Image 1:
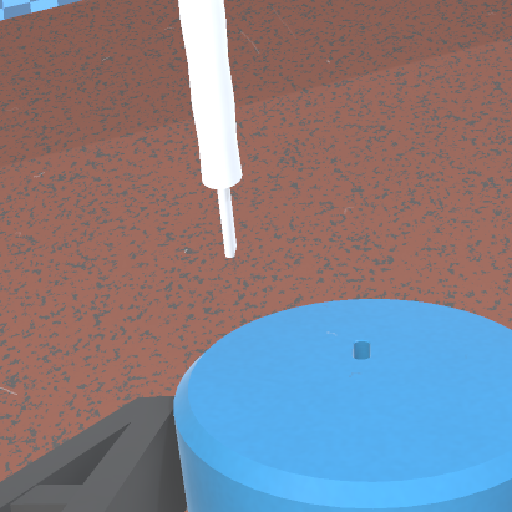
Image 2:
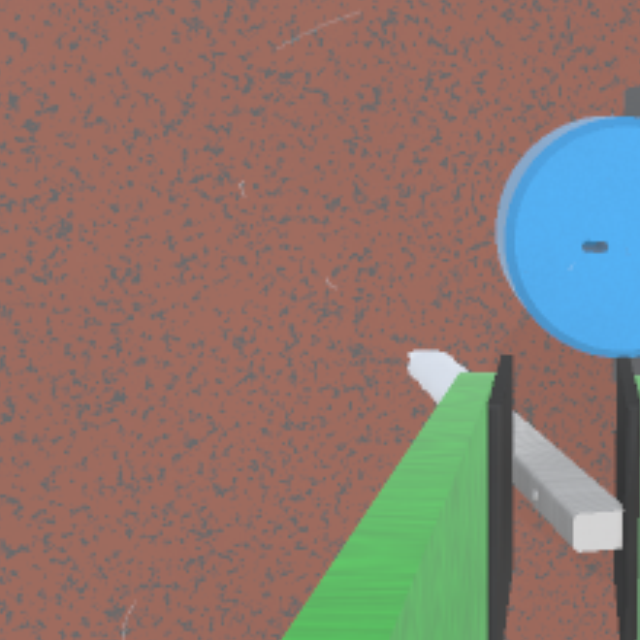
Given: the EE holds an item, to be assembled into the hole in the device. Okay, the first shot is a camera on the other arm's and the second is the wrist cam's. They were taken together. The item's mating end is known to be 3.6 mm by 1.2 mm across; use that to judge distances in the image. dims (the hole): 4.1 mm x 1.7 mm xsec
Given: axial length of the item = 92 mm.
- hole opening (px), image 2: (595, 247)
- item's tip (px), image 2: (419, 354)
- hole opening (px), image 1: (361, 349)
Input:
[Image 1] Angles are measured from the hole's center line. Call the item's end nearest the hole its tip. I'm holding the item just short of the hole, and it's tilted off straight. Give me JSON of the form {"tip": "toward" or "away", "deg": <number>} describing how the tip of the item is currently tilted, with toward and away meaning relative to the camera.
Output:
{"tip": "away", "deg": 8}
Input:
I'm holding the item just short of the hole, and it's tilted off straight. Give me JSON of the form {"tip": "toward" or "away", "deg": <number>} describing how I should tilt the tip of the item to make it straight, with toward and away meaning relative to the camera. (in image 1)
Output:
{"tip": "toward", "deg": 8}
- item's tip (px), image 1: (231, 251)
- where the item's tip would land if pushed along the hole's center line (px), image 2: (419, 354)
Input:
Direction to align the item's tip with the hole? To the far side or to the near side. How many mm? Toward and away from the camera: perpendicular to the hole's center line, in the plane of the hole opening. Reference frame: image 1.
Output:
near side, 28.3 mm
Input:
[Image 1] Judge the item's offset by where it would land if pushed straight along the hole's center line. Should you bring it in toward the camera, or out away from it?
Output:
In toward the camera
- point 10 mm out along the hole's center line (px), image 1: (360, 255)
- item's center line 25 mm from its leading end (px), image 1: (206, 49)
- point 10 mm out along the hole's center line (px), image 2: (606, 254)
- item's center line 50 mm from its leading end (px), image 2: (495, 427)
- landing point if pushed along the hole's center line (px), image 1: (231, 254)
